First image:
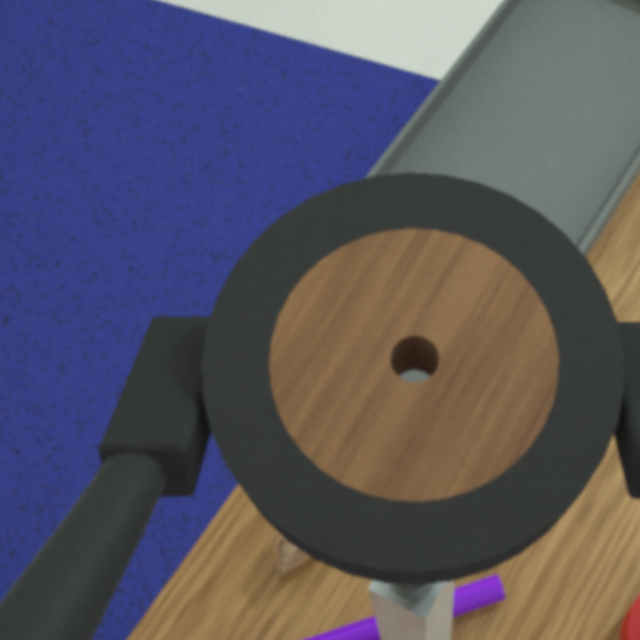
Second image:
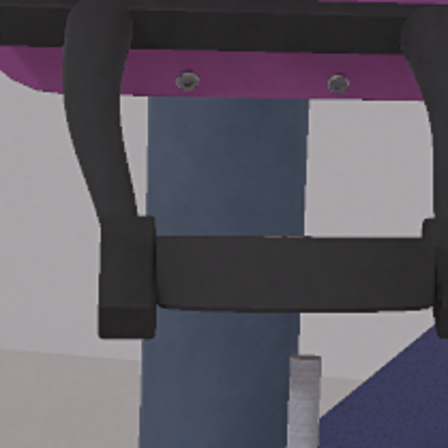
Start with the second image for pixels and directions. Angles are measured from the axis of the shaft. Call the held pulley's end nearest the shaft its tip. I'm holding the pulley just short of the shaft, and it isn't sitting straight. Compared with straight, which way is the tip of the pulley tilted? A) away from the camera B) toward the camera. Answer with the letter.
B

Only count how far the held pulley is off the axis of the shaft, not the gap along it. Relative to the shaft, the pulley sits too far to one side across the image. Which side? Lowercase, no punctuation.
left

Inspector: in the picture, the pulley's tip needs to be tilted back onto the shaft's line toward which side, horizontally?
Left

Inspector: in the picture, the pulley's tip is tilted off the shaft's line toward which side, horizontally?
Right

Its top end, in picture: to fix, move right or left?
right
